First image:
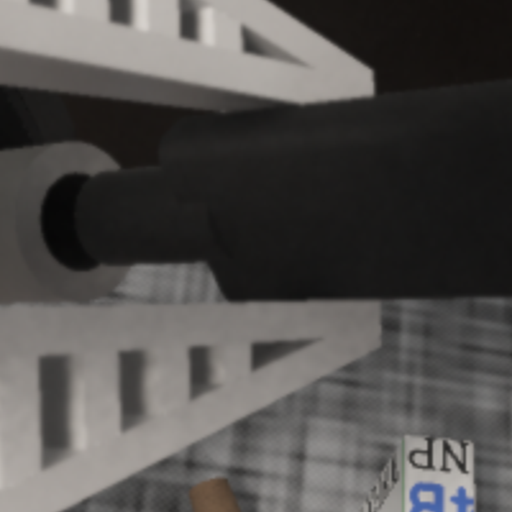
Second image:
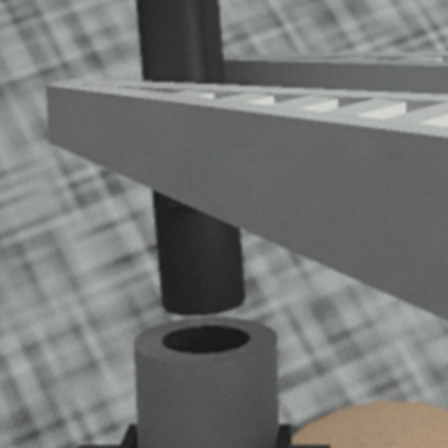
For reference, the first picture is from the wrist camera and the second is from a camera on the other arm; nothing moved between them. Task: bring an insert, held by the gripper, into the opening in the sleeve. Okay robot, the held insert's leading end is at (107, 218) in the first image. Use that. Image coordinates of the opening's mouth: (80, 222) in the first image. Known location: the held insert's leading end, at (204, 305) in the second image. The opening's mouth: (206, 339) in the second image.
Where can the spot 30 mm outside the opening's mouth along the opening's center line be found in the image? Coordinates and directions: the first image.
(335, 201)
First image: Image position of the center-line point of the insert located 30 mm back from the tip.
(389, 200)
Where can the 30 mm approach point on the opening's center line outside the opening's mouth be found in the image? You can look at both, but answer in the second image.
(197, 50)
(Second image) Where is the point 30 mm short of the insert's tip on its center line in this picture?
(180, 12)
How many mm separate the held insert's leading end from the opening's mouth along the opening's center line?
3.7 mm
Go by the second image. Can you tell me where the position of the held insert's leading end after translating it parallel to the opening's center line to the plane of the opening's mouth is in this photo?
(205, 339)
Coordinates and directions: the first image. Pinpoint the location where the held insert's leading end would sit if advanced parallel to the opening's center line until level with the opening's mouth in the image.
(80, 221)
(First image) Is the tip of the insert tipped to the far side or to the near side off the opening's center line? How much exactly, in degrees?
near side, 4°
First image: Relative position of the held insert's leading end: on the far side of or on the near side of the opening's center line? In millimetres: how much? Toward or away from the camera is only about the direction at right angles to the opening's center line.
0.0 mm
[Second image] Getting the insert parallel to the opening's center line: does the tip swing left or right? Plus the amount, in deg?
left, 3°
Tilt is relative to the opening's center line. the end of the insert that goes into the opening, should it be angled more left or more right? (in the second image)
left
